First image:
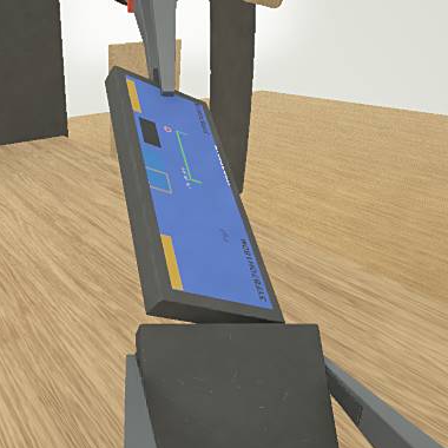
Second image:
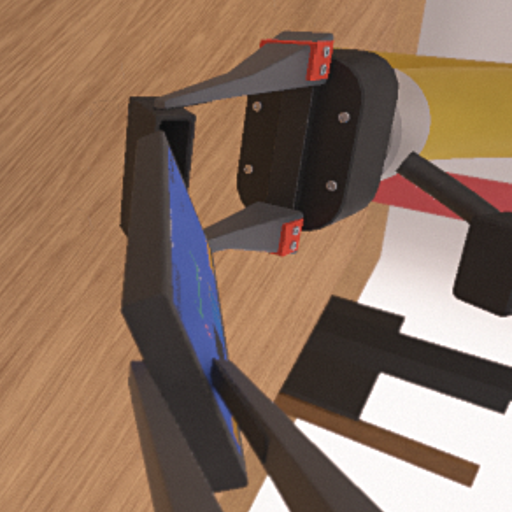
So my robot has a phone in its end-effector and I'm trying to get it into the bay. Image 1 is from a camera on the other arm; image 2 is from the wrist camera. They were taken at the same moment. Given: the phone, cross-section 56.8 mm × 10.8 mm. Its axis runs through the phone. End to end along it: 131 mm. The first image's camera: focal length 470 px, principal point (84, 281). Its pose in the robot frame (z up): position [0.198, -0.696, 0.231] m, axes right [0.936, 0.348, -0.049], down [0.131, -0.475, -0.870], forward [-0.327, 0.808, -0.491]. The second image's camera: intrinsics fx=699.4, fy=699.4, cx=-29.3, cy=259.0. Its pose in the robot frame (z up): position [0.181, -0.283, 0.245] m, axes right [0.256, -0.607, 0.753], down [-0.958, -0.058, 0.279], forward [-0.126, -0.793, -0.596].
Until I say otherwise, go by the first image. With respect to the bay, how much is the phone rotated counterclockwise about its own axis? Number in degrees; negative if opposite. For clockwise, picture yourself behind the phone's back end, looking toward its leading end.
+26
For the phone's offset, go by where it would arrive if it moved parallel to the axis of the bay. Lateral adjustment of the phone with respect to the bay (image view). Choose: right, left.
Right
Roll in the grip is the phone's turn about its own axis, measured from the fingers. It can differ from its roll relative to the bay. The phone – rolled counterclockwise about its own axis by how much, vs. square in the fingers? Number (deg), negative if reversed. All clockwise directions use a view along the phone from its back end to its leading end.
+27
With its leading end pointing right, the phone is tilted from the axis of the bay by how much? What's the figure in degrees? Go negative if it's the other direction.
+9
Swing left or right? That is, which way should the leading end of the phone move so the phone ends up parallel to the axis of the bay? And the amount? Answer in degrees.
left, 9 degrees
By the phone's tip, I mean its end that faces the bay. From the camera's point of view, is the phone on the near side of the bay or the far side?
The near side.
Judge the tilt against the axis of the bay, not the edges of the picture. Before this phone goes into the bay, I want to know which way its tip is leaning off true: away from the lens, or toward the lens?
Toward the lens
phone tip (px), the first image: (219, 319)
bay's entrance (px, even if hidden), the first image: (223, 328)
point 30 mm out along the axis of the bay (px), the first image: (215, 252)
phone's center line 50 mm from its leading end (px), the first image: (190, 213)
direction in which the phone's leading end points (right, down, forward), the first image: [0.08, 0.84, -0.54]
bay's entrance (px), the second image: (168, 192)
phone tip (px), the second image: (175, 198)
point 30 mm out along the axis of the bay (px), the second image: (191, 215)
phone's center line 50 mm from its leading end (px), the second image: (178, 252)
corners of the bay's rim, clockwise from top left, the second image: (160, 120), (190, 120), (176, 259), (148, 259)
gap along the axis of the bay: 0.31 cm
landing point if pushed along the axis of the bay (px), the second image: (173, 196)
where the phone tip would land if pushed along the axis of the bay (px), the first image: (220, 327)
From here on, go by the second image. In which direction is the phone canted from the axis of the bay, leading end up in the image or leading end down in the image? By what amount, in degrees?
up, 5 degrees
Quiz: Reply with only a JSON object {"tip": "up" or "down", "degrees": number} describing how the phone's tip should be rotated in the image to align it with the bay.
{"tip": "down", "degrees": 5}
